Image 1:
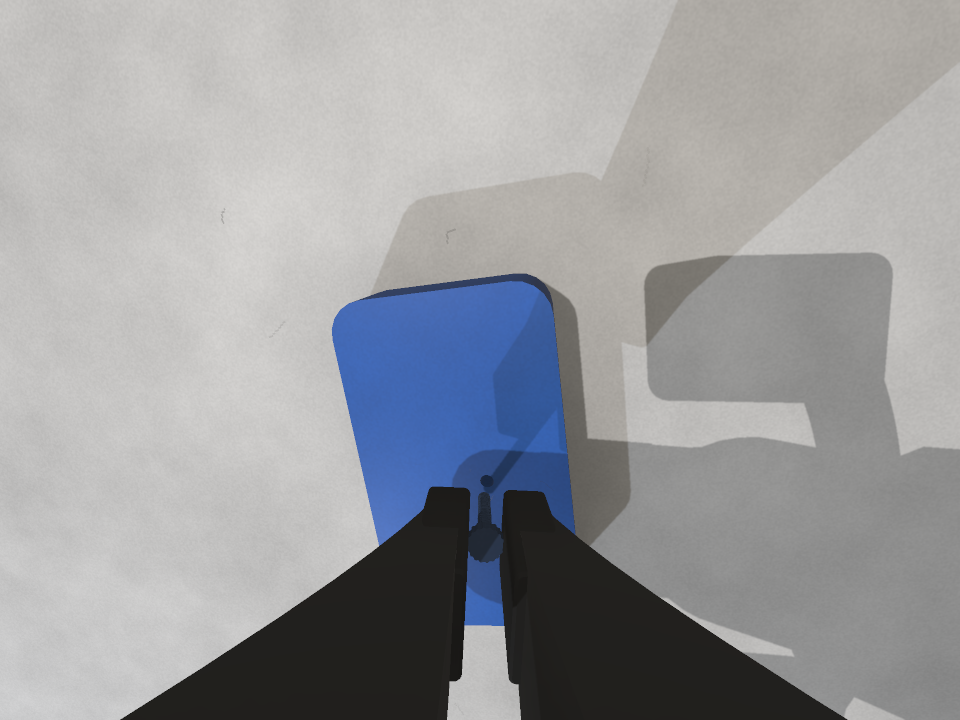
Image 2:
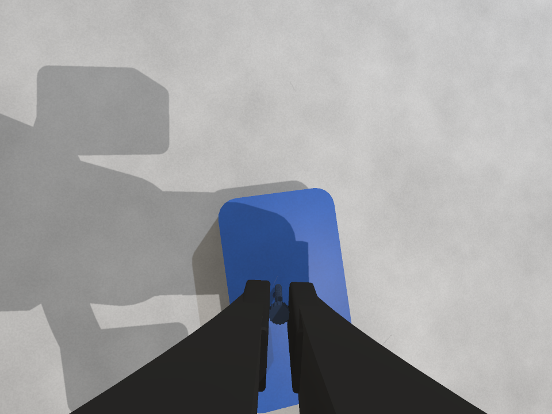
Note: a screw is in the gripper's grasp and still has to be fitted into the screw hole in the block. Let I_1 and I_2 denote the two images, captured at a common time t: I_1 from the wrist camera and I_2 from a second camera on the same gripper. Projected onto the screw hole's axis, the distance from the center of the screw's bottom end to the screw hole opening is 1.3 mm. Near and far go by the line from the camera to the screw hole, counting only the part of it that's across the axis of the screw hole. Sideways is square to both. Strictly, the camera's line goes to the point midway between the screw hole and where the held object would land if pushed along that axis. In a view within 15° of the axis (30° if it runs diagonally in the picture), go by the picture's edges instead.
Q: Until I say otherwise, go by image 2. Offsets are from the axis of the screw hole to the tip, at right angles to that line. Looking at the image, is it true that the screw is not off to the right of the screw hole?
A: No
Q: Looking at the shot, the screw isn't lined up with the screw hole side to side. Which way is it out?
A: Right
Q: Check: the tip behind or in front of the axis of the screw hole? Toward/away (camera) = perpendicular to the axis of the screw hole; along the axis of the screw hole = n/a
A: in front
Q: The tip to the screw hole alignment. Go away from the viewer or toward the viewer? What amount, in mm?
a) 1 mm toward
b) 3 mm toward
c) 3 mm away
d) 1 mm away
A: c
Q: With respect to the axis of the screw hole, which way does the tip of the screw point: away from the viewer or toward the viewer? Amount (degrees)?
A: toward, 4°
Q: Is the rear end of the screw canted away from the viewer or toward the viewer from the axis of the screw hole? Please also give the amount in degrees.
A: away, 4°
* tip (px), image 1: (483, 497)
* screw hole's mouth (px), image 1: (486, 481)
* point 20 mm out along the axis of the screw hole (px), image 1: (474, 534)
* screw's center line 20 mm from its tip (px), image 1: (485, 540)
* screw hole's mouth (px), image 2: (276, 295)
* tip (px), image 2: (278, 287)
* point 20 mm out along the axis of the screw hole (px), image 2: (285, 312)
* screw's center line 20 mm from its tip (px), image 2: (279, 311)
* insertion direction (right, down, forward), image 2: [-0.15, 0.04, 0.99]
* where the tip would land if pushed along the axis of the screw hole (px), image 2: (277, 286)
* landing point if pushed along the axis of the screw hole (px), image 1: (484, 494)
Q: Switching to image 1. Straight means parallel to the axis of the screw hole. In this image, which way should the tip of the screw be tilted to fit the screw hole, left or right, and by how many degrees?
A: Right, 6 degrees
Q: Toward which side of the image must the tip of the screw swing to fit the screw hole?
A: Right
